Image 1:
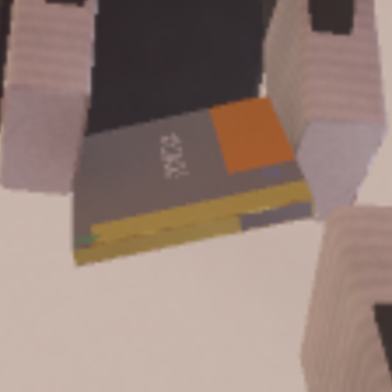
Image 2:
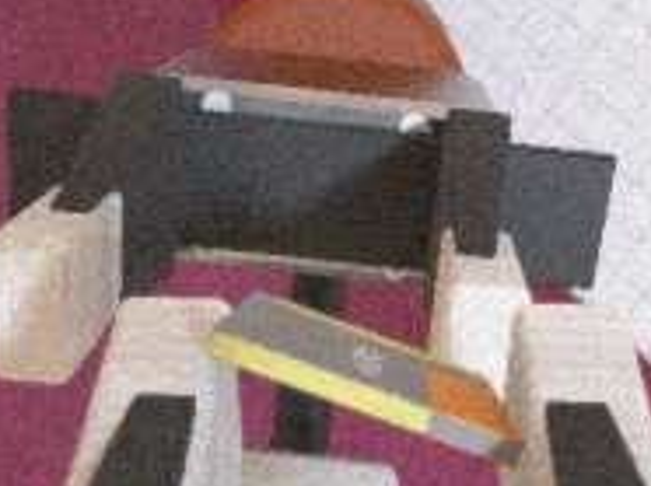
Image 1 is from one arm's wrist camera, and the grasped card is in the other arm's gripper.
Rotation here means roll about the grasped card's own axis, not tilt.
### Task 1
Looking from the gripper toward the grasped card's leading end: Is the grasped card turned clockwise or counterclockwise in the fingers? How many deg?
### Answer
Clockwise, 20°
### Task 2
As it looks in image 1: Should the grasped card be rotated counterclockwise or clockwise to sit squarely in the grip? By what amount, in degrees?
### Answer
Clockwise, 20°
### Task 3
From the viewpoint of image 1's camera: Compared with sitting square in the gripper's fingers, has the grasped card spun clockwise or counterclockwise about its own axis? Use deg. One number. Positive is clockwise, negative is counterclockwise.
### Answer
-20
